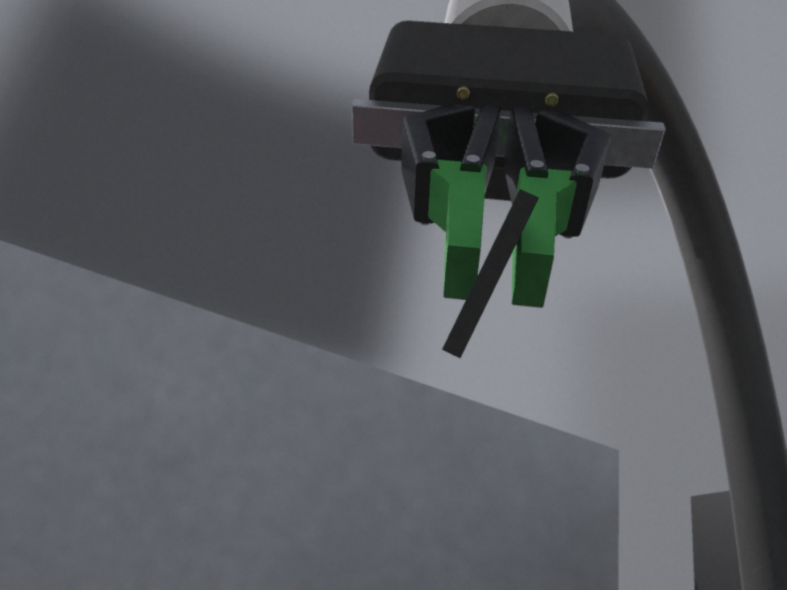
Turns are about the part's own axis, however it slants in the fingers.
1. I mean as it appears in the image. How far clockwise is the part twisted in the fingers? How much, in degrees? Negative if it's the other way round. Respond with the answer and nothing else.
+20
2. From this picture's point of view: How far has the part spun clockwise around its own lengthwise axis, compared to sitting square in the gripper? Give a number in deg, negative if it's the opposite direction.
+20
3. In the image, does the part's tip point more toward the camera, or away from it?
Toward
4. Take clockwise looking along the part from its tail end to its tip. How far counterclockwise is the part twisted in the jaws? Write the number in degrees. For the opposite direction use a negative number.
+20
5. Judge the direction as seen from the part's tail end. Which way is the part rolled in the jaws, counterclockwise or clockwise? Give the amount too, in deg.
20° counterclockwise
